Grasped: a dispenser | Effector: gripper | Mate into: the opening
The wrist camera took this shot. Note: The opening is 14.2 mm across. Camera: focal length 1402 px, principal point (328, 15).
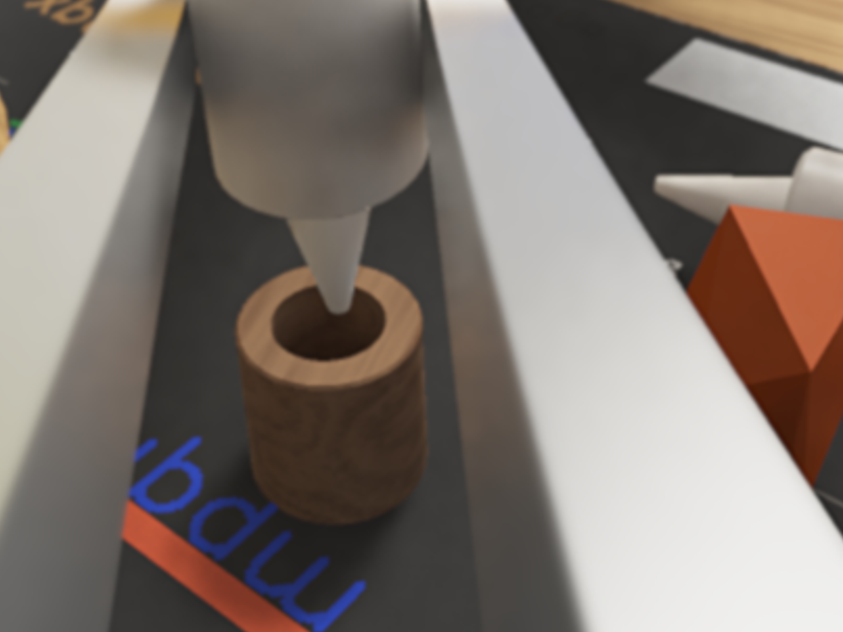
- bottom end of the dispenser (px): (338, 305)
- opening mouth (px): (328, 321)
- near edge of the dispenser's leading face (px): (339, 313)
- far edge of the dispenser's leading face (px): (338, 297)
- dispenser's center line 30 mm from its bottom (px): (312, 71)
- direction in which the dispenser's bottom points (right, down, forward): [0.09, 0.85, 0.52]
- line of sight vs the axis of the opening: 49°
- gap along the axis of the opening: 16.3 mm
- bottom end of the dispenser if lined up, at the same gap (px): (319, 213)

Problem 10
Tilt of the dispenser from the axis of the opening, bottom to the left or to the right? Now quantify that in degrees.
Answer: right, 2°

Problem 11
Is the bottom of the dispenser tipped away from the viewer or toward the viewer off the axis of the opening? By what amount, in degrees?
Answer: away, 3°

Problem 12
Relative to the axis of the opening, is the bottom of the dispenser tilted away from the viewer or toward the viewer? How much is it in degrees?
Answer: away, 3°

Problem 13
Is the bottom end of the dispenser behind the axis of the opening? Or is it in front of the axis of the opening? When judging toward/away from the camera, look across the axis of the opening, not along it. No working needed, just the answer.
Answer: in front

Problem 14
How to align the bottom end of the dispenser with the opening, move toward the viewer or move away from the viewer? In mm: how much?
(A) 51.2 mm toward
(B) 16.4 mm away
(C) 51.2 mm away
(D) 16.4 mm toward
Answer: B
